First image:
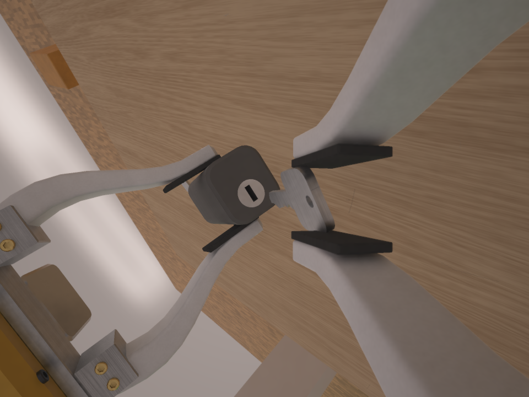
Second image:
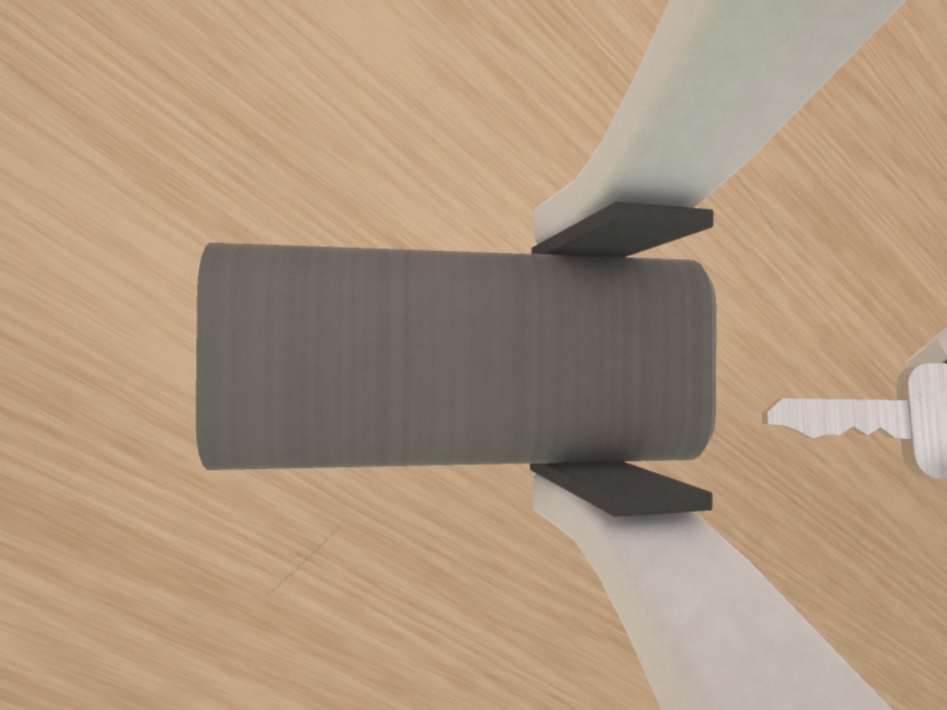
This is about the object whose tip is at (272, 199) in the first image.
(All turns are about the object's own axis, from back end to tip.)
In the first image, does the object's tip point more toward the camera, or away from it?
Away

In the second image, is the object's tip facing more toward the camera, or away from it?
Toward

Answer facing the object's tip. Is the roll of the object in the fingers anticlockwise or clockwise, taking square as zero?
Clockwise
